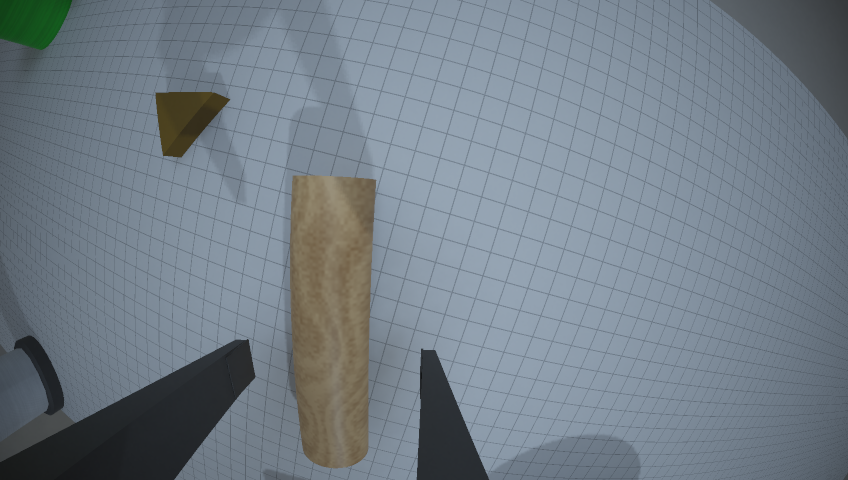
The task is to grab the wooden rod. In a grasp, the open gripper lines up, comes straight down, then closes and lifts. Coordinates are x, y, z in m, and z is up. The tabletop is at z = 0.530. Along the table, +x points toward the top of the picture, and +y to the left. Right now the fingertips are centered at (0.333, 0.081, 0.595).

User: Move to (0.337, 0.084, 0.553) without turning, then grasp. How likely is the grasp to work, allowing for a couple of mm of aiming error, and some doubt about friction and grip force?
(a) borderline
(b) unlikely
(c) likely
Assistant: a
